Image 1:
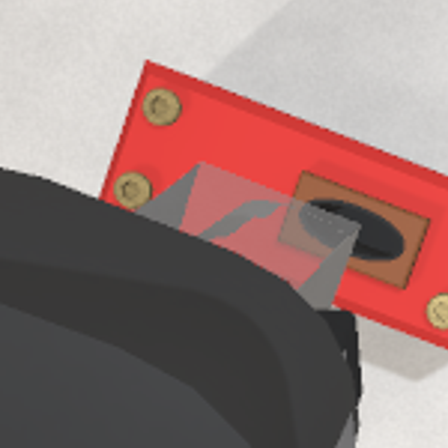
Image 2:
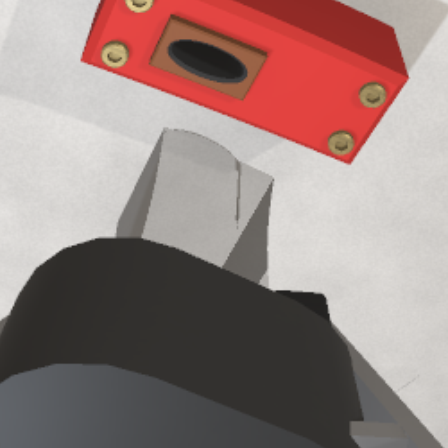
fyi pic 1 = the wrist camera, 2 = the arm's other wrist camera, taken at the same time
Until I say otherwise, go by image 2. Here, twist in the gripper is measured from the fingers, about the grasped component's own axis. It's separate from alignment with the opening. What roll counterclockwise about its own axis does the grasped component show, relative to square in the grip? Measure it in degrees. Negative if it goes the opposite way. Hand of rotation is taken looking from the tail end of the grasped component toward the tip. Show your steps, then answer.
Across its tip, its midline runs from [165, 134] to [237, 167]
Square in the fingers, that would run from [161, 147] to [241, 153]
So it's rolled about 23° clockwise
Final answer: -23
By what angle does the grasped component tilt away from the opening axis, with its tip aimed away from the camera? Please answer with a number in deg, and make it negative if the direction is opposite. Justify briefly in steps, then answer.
If it were straight, the grasped component would be seen about 35° from end-on
It's seen about 23° from end-on
Its tail end leans 35 - 23 = 12° toward the camera, so its tip points away from the camera
Final answer: 12
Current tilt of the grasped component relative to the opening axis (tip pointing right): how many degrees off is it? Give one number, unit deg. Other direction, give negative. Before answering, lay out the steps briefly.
Tip at [201, 150]
50 mm back along its center line: [175, 328]
If it were straight, that would be at [187, 399]
The difference has a component of 14.6 px left
At about 8.86 px/mm, that's 14.6 / 8.86 = 1.6 mm
Its tail end leans asin(1.6 / 50) = 2° that way, so its tip points right
Final answer: 2
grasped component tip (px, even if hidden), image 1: [297, 229]
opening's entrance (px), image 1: [352, 230]
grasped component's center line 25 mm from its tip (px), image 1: [236, 285]
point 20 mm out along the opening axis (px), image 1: [316, 230]
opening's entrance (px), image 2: [207, 61]
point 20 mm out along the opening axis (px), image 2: [204, 119]
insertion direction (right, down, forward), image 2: [0.01, -0.72, 0.69]
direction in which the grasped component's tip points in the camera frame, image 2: [0.02, -0.56, 0.83]
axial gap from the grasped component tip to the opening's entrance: 28.8 mm
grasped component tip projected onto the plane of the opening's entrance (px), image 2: [207, 62]
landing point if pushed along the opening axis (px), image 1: [352, 229]
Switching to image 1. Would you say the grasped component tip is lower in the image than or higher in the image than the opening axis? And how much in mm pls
0.1 mm higher
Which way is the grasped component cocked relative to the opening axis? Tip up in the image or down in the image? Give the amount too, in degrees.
12 degrees up
